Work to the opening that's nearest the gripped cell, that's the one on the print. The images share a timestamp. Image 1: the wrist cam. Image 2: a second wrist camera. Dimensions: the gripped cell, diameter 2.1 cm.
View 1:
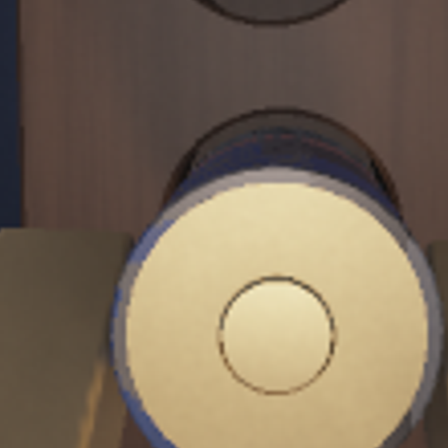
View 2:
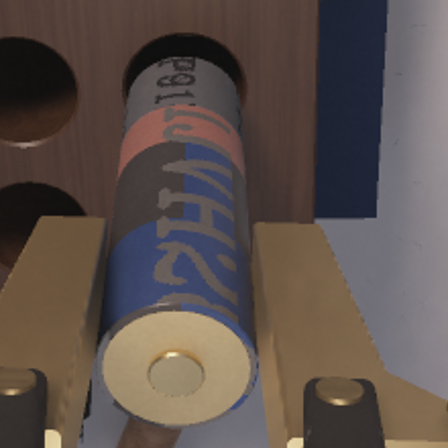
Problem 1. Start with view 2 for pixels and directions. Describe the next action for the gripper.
It's lined up and straight, so slide it straight in.
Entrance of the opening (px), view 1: [280, 230]
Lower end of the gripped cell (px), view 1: [280, 238]
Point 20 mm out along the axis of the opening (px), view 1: [280, 250]
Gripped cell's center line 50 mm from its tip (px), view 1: [278, 298]
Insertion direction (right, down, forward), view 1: [0.00, 0.03, 1.00]
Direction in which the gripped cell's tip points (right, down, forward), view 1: [0.00, 0.04, 1.00]
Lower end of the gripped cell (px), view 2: [183, 107]
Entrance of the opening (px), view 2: [184, 89]
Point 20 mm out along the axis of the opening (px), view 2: [182, 142]
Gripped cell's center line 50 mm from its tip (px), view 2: [179, 273]
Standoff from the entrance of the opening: 7.3 mm
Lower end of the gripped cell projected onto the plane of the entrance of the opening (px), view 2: [184, 88]
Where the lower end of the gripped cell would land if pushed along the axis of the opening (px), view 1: [281, 232]
